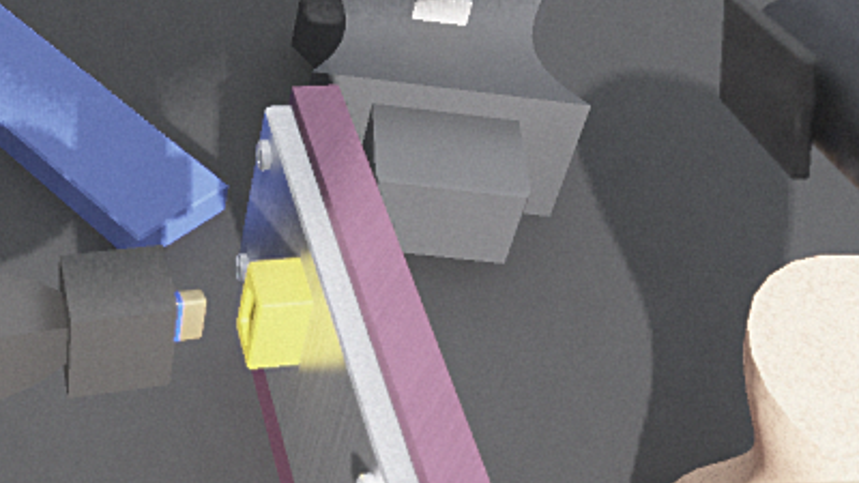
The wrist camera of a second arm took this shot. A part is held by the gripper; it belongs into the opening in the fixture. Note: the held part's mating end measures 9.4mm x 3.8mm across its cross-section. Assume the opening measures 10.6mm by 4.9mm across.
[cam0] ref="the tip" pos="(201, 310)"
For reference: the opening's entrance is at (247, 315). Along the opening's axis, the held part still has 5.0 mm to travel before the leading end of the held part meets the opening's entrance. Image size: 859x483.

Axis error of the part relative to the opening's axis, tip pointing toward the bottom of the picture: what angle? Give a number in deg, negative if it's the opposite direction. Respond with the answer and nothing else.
-2

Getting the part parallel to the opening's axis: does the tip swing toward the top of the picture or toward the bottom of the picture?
down

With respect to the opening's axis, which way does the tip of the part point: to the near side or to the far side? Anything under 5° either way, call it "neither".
neither

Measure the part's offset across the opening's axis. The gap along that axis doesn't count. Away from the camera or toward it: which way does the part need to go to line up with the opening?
toward

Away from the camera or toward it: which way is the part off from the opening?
away
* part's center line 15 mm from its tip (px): (105, 322)
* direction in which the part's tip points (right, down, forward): [0.95, -0.07, 0.29]
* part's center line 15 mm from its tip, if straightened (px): (105, 319)
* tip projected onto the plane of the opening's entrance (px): (232, 308)
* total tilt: 2°
